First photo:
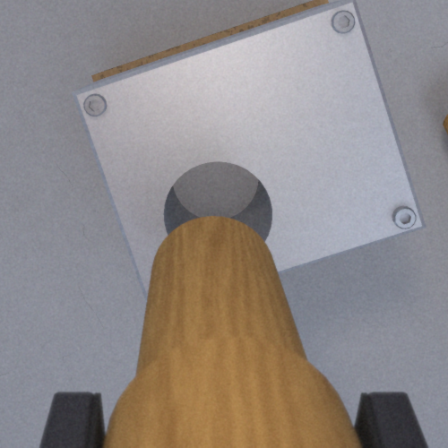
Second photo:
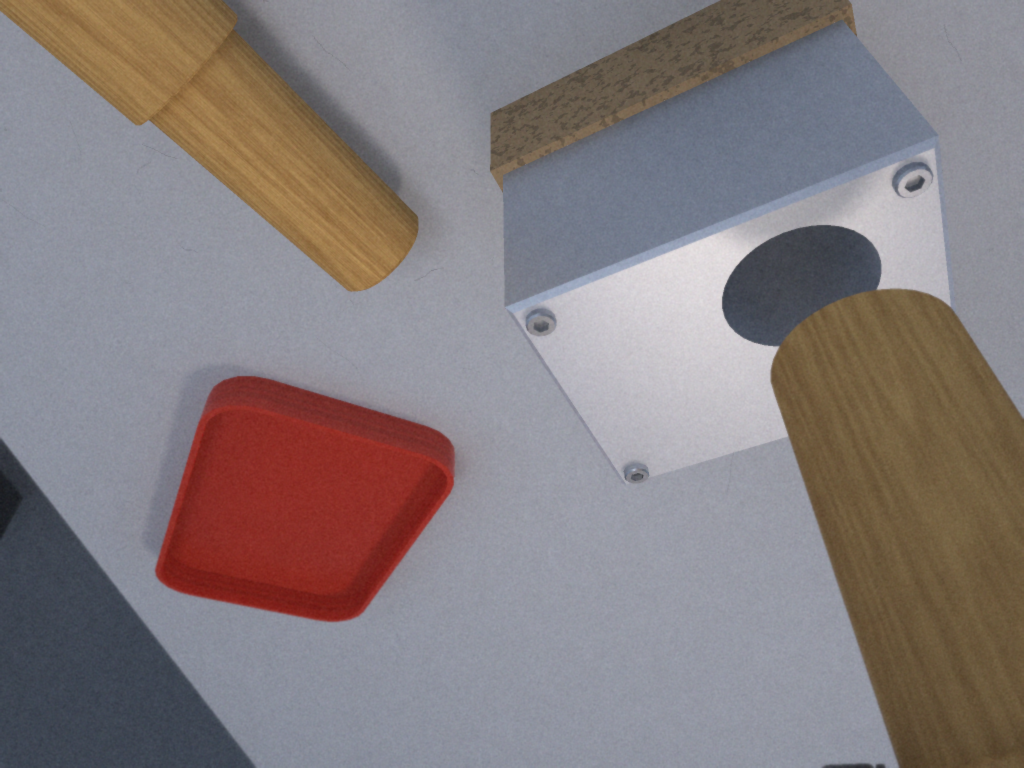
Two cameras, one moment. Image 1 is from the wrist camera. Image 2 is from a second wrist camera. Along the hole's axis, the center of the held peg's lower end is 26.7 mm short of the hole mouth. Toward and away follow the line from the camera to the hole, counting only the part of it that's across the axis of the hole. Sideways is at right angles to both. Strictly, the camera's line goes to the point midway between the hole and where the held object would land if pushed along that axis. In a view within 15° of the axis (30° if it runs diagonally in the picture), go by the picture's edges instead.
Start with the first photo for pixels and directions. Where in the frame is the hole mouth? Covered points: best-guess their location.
[218, 215]

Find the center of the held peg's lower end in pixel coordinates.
[213, 273]

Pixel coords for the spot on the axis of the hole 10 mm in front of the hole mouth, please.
[218, 225]

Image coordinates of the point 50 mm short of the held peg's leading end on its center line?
[223, 385]

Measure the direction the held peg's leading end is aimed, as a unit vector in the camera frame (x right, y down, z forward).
[0.00, -0.13, 0.99]

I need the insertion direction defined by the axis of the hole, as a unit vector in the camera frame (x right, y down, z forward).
[0.02, -0.10, 0.99]

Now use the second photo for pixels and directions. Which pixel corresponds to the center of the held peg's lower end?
[861, 355]

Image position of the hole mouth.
[800, 290]

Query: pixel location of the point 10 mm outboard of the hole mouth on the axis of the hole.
[815, 323]

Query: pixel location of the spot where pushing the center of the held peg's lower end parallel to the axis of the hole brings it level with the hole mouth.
[814, 259]

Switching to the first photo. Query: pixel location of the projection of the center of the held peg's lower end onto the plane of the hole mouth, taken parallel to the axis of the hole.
[212, 240]

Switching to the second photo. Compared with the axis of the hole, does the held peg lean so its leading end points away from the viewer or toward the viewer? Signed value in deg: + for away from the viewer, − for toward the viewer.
2

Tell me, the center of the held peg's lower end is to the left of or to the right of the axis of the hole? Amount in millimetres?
Right, 4.6 mm

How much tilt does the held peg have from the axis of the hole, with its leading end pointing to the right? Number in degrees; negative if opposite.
0

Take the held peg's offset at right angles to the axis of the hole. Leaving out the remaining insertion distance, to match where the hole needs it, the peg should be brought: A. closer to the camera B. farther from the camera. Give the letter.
B

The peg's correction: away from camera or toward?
Away from the camera.

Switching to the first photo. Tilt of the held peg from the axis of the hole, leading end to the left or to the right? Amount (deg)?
Left, 1°
